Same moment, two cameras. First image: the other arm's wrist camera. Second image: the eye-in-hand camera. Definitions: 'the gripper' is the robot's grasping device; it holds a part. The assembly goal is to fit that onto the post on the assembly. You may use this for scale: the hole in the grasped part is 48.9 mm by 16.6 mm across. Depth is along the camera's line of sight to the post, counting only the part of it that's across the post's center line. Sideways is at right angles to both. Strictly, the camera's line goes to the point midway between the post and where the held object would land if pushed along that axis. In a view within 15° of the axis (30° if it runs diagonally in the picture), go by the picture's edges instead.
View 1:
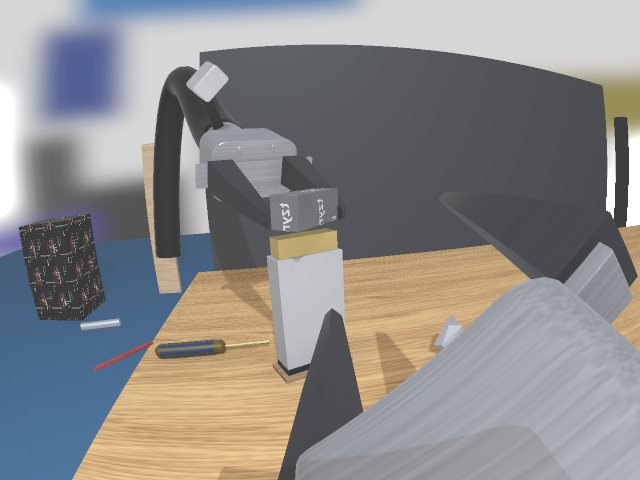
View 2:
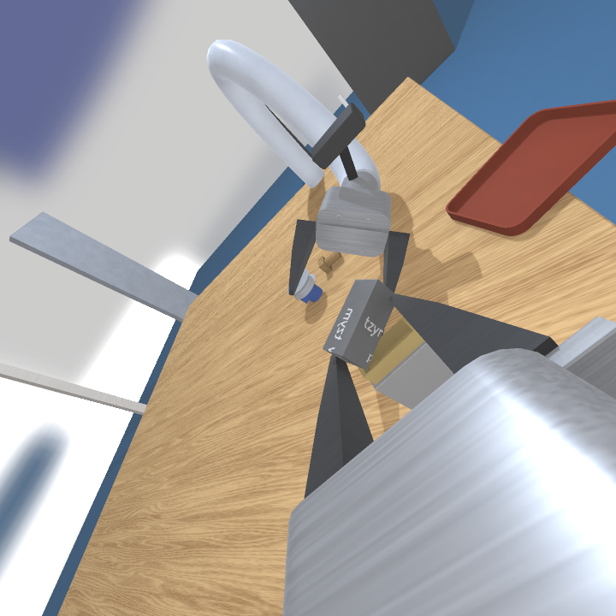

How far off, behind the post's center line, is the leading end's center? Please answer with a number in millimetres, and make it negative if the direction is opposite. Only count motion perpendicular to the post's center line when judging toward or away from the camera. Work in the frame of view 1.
-10.0
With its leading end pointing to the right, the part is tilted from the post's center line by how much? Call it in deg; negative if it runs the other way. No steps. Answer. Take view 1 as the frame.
-1
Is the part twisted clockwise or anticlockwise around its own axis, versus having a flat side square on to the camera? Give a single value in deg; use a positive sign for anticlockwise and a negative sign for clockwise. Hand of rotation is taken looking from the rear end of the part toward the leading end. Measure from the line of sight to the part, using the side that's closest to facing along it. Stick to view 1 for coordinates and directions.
-33
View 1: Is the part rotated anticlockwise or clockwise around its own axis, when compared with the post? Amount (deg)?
anticlockwise, 30 degrees
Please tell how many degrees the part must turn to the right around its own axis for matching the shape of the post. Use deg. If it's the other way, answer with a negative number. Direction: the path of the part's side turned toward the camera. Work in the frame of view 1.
-30
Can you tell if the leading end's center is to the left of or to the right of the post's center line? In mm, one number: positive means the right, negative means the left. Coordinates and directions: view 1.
+3.1
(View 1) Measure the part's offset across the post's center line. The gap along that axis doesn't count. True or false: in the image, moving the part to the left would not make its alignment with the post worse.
True
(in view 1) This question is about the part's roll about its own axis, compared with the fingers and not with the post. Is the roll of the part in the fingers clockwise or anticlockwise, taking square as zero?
anticlockwise
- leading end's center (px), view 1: (307, 224)
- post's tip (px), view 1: (303, 233)
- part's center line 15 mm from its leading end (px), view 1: (306, 202)
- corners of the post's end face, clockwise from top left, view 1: (269, 236), (326, 228), (336, 230), (277, 240)
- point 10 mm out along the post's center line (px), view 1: (302, 220)
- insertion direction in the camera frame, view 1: [0.06, 0.98, 0.19]
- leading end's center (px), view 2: (371, 330)
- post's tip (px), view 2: (383, 346)
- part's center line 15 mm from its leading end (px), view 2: (357, 320)
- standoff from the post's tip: 8.5 mm
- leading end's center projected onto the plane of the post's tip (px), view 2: (378, 335)
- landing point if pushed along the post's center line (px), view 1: (308, 236)
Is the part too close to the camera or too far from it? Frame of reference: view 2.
Too far
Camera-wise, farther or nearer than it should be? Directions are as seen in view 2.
Farther
